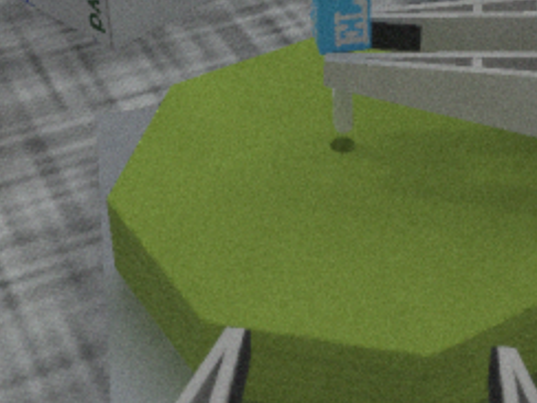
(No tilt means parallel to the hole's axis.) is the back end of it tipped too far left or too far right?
left

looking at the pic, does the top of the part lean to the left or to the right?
left
